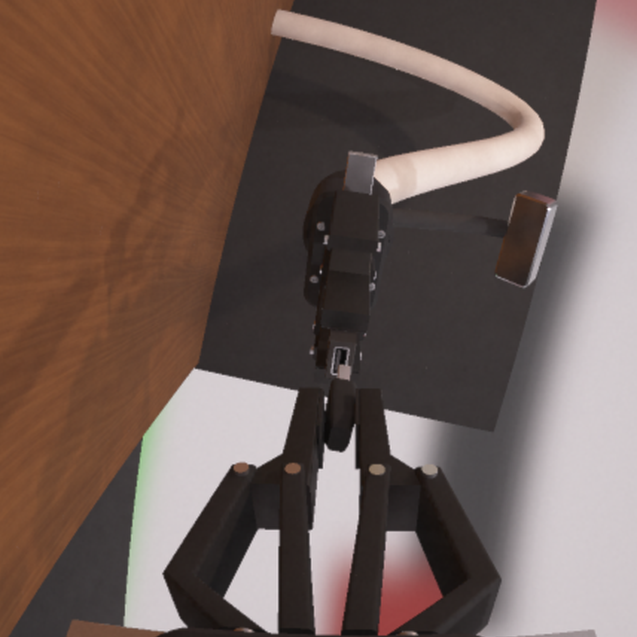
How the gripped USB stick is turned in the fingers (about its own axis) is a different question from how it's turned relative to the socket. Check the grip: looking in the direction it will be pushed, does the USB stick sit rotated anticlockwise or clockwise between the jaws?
It sits rotated clockwise between the jaws.
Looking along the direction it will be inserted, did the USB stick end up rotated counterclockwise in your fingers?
No
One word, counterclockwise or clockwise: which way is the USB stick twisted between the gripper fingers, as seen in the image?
clockwise
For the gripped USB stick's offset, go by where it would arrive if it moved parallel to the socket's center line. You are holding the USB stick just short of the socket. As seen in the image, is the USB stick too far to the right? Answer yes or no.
Yes
